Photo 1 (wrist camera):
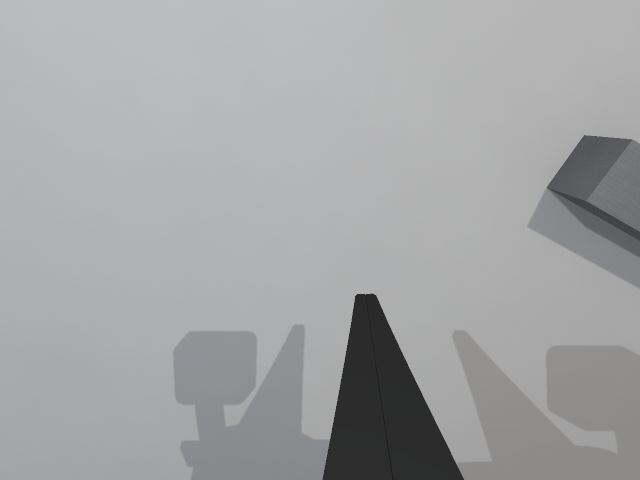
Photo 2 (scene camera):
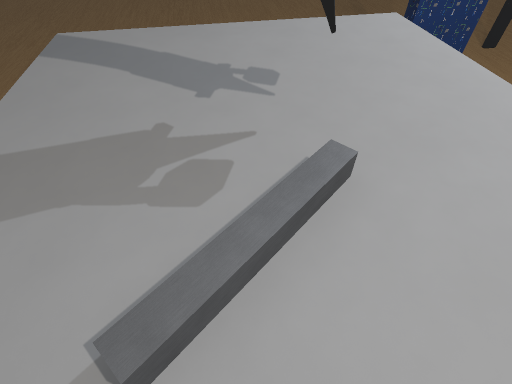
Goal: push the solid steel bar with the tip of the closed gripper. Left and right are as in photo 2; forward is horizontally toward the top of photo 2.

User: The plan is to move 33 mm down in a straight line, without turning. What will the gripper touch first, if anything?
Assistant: Nothing
